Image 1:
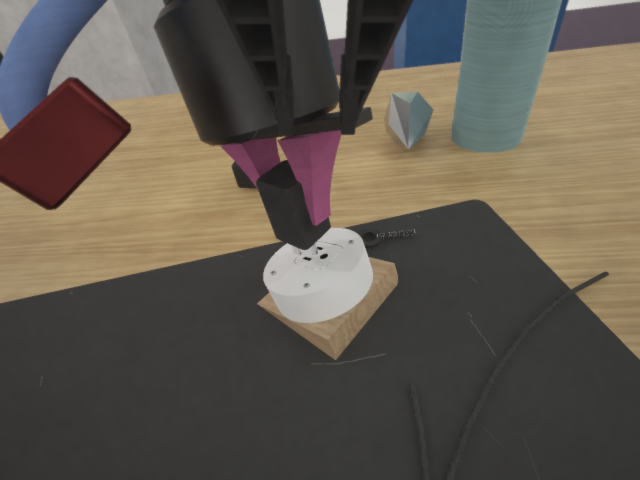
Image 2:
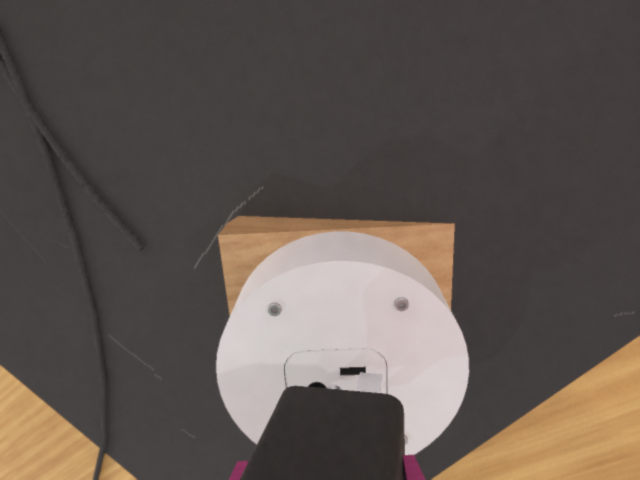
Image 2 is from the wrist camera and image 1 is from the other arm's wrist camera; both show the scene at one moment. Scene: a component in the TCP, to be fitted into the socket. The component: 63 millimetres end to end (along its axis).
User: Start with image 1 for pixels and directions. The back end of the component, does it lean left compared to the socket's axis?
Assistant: No
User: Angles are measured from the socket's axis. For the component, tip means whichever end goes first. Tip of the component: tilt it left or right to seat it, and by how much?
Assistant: Right by 5.2°
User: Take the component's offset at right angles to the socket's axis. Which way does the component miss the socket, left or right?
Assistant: left
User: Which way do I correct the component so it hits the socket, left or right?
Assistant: right
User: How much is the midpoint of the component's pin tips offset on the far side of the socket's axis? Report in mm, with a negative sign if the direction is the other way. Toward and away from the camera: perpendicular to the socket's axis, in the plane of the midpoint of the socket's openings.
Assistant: 3
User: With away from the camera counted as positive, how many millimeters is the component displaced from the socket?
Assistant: 3 mm
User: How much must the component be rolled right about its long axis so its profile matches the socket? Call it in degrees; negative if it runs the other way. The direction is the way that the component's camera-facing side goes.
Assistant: -1.0
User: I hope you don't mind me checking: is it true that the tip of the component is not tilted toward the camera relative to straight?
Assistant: Yes
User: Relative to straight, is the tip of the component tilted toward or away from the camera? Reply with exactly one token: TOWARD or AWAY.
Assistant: AWAY
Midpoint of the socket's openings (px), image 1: [318, 254]
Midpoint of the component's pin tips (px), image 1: [308, 250]
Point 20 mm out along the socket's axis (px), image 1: [308, 231]
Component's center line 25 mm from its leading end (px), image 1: [300, 223]
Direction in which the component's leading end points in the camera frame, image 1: [0.19, 0.74, 0.65]
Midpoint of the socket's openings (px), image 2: [336, 389]
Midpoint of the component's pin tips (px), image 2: [354, 392]
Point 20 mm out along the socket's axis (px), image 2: [337, 440]
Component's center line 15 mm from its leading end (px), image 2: [345, 428]
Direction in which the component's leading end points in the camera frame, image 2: [0.23, -0.31, 0.92]
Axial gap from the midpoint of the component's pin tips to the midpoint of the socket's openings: 4 mm
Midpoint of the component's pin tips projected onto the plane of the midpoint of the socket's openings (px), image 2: [354, 382]
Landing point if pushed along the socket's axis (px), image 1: [310, 255]
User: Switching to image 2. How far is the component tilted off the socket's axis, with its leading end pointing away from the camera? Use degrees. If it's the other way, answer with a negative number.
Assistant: 1.6
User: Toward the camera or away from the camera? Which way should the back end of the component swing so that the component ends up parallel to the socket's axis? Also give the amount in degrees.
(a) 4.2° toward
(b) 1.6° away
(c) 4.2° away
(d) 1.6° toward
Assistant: b
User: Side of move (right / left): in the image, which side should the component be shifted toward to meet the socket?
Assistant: Left
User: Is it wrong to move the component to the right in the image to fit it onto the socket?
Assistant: Yes
